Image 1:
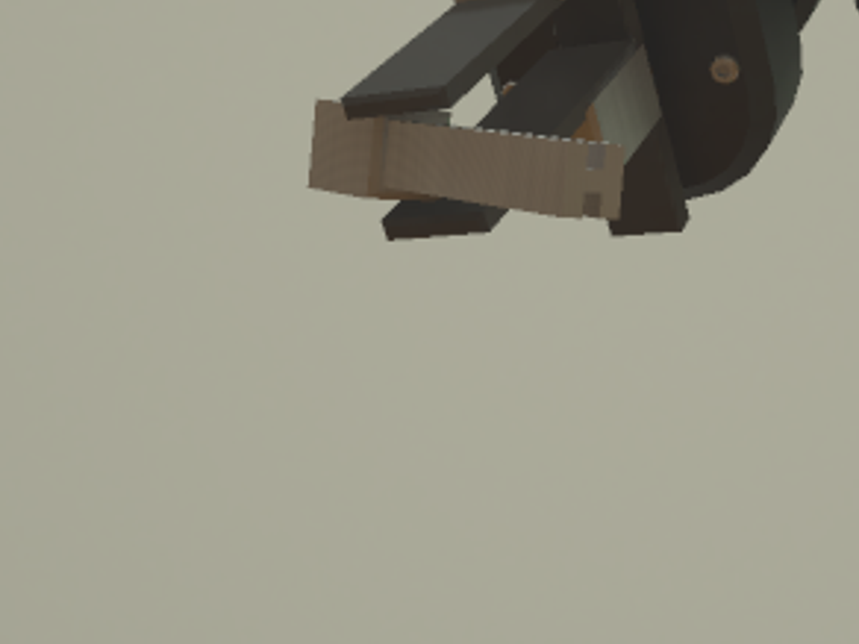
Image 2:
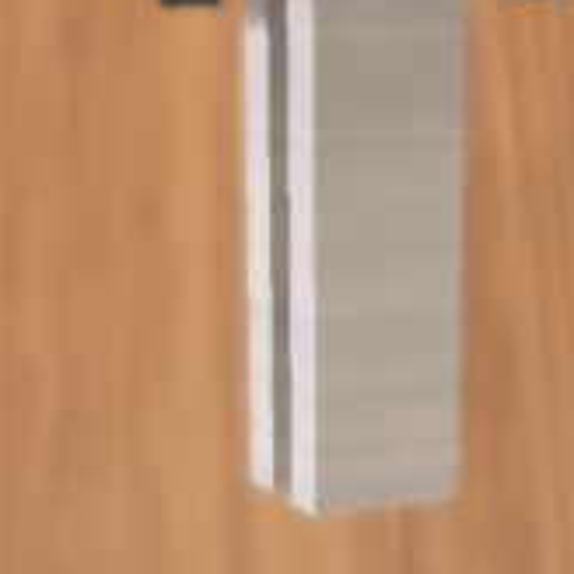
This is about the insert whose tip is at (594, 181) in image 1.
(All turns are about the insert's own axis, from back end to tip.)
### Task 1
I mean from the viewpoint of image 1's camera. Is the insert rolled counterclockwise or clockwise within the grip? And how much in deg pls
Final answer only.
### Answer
clockwise, 27.6°

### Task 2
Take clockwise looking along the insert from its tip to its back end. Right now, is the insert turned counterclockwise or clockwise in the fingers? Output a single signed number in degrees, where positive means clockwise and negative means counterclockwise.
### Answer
+27.6

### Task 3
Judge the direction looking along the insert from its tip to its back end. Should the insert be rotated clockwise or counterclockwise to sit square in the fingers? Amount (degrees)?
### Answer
counterclockwise, 27.6°

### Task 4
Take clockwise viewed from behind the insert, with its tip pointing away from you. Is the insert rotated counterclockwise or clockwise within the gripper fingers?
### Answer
counterclockwise
